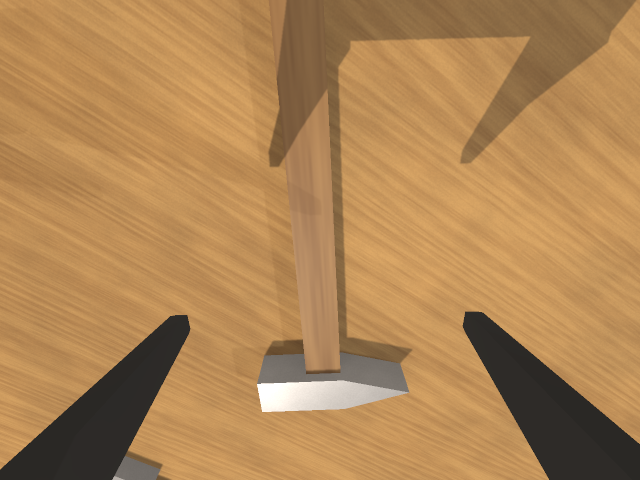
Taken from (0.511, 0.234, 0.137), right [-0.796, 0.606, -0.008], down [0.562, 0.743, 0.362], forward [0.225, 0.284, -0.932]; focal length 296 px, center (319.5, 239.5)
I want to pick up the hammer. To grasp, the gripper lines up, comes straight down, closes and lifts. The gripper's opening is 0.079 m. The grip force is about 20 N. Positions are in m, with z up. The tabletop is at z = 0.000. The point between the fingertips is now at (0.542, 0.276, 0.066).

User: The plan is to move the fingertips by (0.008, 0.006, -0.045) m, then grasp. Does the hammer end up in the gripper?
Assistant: No.

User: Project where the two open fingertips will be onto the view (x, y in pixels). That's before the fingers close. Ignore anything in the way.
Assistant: (228, 276) and (407, 273)

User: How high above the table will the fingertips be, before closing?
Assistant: 0.020 m
